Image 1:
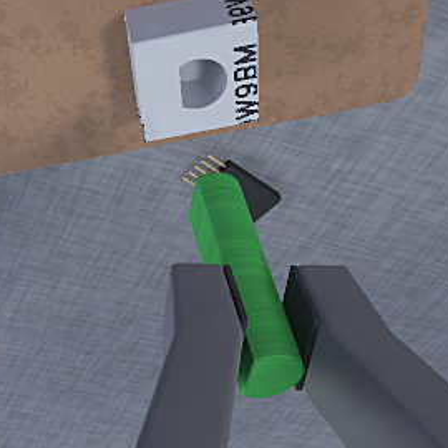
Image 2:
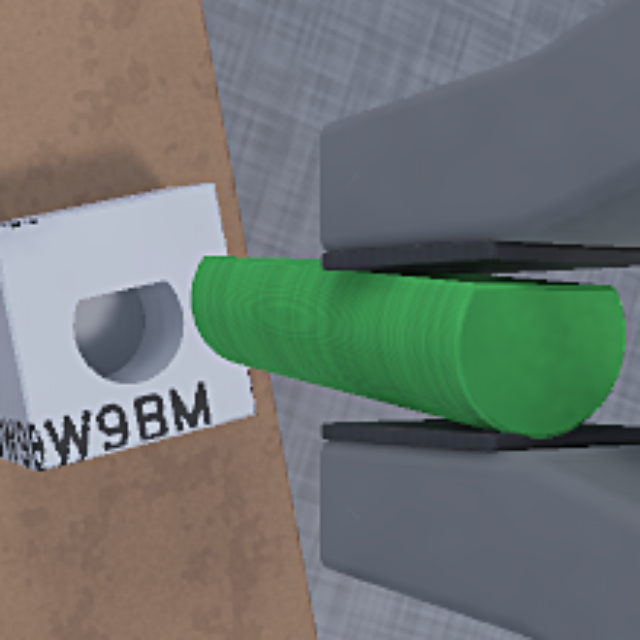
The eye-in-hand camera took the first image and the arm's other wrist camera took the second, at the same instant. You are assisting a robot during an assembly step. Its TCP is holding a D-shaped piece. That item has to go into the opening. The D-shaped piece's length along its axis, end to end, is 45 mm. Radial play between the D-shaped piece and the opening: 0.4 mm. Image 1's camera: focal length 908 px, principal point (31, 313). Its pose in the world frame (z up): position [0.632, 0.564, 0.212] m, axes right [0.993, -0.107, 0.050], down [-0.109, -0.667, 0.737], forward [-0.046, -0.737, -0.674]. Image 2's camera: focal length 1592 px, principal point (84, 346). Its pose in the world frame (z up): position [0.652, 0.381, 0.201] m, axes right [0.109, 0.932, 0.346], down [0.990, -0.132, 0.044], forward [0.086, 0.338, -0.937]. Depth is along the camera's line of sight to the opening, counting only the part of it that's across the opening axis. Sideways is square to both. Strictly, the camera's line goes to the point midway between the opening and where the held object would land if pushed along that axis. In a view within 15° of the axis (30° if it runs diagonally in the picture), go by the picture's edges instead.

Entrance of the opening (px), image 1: (198, 84)
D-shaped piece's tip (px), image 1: (209, 194)
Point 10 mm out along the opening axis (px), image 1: (206, 110)
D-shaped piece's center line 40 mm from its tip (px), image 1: (260, 354)
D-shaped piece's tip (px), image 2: (254, 296)
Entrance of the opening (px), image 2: (129, 324)
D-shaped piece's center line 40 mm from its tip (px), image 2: (500, 334)
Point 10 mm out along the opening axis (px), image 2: (165, 327)
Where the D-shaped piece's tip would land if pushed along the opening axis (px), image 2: (110, 292)
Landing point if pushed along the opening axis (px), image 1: (180, 93)
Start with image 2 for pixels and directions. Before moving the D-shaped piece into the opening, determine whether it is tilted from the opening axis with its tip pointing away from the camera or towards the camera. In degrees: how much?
Away, 3 deg
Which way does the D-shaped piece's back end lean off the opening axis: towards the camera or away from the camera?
Towards
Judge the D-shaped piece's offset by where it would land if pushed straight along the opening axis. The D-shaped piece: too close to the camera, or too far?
Too close
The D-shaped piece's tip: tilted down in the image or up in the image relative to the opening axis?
Up
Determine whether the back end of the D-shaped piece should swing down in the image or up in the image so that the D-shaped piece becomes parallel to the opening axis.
Up
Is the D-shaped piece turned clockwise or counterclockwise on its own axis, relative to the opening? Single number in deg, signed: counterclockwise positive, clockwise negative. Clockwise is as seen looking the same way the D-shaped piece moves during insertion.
-13
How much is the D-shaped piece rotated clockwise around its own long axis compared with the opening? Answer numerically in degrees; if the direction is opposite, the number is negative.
13
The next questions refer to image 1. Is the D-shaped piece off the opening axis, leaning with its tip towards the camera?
Yes
